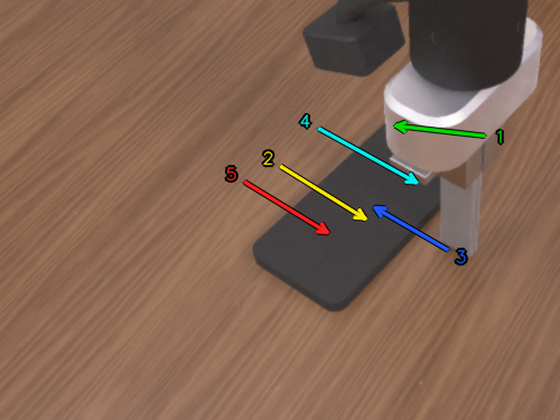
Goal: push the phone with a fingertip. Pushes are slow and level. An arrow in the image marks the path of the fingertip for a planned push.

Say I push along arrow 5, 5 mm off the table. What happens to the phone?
It slides, and turns counterclockwise by about 25° (seen from above).
